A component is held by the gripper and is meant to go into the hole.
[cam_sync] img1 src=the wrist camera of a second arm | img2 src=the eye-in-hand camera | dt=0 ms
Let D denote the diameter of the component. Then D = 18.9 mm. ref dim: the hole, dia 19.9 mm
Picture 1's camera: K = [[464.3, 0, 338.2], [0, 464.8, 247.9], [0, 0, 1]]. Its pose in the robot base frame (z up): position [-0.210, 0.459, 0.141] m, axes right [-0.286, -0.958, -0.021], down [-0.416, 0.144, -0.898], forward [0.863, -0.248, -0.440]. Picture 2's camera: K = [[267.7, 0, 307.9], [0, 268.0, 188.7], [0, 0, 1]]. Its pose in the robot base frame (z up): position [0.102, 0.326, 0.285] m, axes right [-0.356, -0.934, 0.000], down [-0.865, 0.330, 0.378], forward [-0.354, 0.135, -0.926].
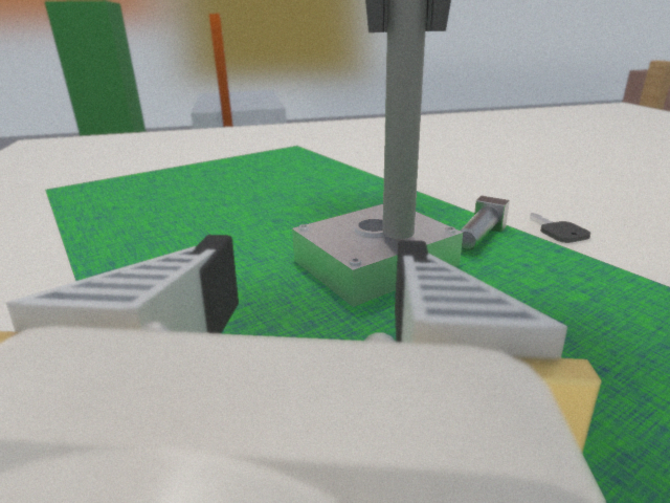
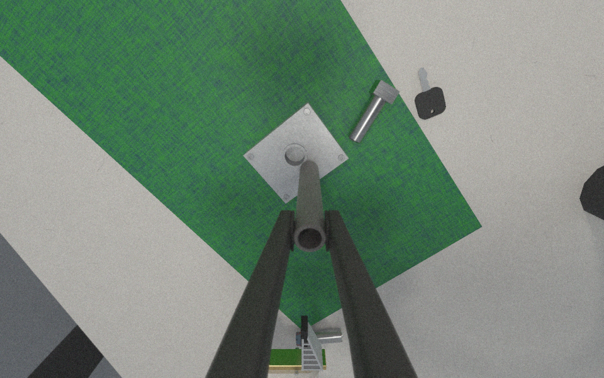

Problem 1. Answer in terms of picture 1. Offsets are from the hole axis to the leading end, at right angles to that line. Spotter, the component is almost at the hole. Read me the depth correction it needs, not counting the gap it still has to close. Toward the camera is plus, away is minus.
-13.1 mm

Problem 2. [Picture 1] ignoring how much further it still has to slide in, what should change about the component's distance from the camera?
make it farther

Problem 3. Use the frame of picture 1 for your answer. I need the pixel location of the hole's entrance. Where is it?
(374, 225)

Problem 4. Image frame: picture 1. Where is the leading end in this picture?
(398, 232)

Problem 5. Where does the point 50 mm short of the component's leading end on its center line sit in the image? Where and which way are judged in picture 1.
(401, 149)

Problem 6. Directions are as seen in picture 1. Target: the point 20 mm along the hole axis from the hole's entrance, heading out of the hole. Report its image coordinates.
(374, 194)

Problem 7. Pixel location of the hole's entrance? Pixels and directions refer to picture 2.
(294, 156)

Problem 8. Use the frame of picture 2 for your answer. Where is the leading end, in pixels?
(309, 169)

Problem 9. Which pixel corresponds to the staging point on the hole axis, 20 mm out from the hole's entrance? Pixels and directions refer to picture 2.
(293, 162)

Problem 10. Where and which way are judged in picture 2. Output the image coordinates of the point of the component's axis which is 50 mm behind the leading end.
(309, 188)

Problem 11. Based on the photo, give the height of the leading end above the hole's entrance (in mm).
1.1 mm

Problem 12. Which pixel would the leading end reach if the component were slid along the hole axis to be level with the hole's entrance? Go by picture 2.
(309, 169)

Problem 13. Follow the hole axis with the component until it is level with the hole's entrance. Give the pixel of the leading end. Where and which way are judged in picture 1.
(398, 234)

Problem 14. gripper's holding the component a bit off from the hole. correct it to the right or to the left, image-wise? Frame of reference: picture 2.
to the left

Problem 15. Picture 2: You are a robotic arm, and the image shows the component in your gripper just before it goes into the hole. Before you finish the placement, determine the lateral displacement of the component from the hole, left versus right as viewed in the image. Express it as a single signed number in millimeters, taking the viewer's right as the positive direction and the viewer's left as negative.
+15.5 mm
